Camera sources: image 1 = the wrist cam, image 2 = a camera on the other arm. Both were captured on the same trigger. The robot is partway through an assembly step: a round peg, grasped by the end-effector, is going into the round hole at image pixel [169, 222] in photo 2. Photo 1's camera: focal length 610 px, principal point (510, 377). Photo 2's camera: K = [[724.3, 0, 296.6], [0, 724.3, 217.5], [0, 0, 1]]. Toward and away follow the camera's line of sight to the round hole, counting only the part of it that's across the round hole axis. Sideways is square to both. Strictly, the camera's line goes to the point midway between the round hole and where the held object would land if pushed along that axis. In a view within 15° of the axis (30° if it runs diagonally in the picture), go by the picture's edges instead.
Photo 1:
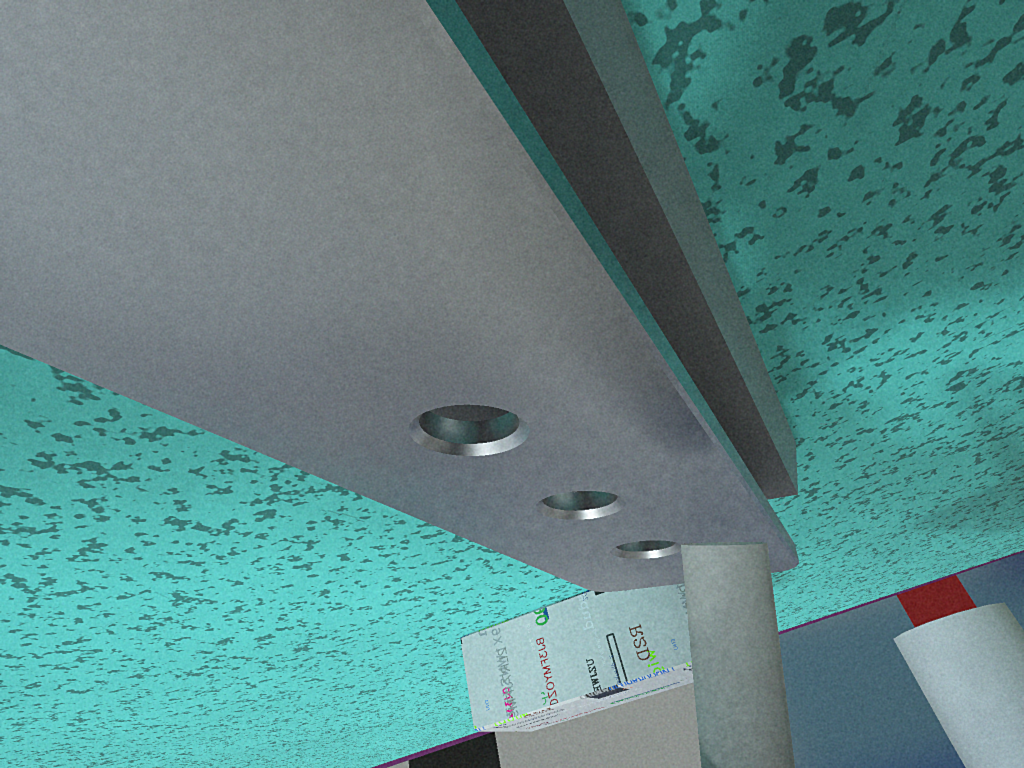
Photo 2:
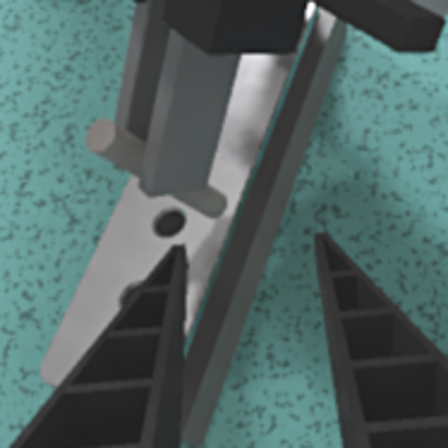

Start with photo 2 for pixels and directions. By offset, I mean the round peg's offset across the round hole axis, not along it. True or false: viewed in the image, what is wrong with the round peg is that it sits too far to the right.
True

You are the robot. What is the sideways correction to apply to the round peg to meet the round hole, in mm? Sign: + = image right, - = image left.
-12.7 mm

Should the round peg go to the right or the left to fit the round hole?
It should go to the left.

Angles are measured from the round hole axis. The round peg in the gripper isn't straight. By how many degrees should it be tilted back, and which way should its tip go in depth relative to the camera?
4°, tip toward the camera

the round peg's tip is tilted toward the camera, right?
no

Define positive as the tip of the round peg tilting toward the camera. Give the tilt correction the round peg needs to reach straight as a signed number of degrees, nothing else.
4

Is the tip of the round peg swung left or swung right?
It's swung right.

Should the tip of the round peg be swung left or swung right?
It should be swung left.

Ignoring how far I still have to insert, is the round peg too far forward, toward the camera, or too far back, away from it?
It's too far forward.

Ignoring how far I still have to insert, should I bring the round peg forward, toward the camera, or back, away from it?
I should bring it back.
